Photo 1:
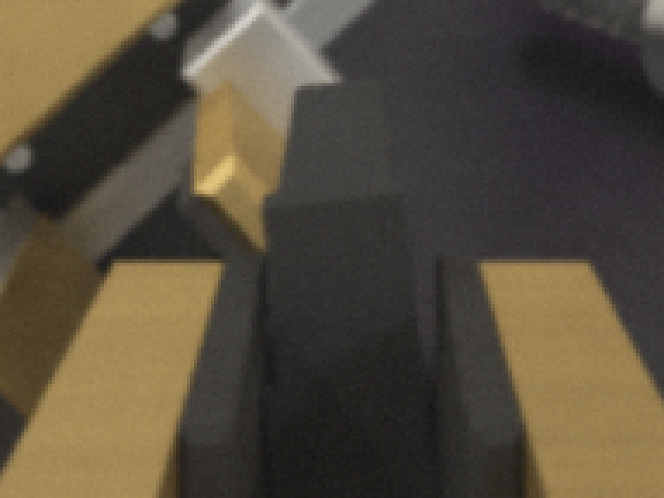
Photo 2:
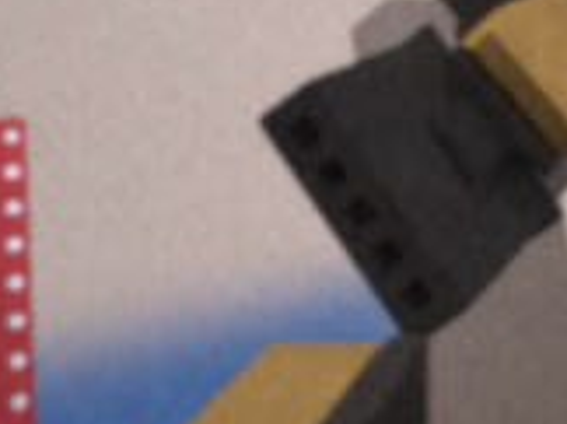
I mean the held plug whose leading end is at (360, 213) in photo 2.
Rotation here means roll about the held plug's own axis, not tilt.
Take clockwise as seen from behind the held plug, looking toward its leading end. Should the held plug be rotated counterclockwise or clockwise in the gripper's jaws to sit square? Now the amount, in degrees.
6° clockwise

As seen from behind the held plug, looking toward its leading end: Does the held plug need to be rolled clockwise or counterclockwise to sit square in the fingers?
Clockwise

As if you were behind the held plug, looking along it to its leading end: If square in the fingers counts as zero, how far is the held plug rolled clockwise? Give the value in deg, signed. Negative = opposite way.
-6

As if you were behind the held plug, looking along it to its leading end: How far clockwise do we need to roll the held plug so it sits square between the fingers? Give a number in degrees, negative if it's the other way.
6
